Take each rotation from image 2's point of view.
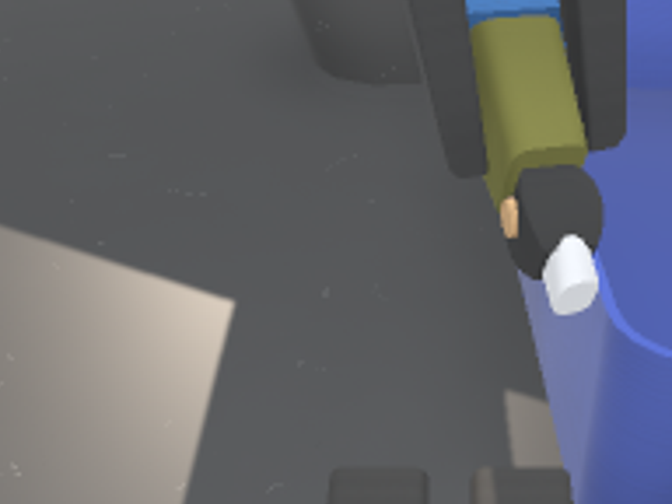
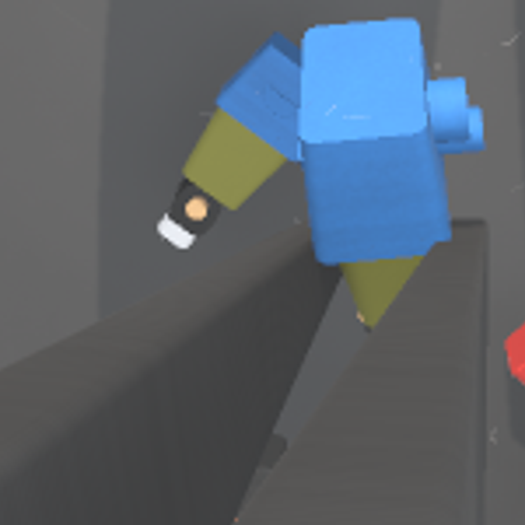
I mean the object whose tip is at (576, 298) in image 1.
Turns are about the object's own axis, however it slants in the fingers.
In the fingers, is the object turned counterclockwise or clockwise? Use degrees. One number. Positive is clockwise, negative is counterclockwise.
-9
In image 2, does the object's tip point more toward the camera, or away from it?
Away
